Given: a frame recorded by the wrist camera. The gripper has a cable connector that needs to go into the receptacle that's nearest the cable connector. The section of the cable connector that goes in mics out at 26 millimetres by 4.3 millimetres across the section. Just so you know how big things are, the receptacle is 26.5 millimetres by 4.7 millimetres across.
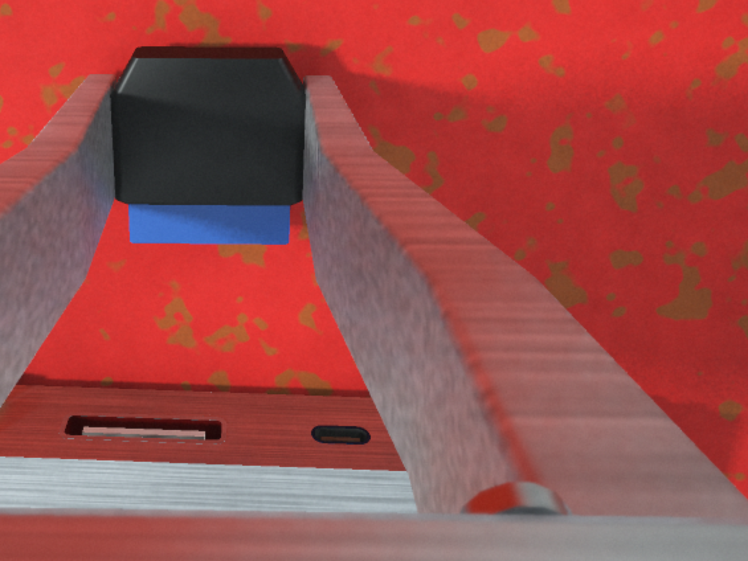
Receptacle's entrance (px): x=143, y=427
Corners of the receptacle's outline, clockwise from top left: x=69, y=415, x=221, y=420, x=221, y=440, x=63, y=435
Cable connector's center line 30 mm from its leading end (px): x=208, y=63
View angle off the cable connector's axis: 61 degrees
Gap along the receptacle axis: 33.5 mm
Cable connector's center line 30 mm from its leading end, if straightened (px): x=214, y=62
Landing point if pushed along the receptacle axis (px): x=205, y=409
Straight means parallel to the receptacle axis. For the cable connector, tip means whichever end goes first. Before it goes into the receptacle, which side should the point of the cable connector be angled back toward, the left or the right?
It should be angled back toward the left.
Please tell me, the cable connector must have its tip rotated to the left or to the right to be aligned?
To the left.
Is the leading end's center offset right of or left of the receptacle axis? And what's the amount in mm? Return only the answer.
Right, 10.7 mm
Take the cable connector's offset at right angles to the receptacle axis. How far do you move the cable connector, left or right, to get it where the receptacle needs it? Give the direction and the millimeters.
10.7 mm left
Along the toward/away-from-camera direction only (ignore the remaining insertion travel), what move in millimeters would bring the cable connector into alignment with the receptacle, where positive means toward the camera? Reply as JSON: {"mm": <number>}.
{"mm": 4.4}
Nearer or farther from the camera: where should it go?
nearer
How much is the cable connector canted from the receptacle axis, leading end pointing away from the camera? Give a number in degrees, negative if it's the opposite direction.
+2
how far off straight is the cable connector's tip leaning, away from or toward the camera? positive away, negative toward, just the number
+2°
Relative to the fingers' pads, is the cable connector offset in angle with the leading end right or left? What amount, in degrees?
0 degrees
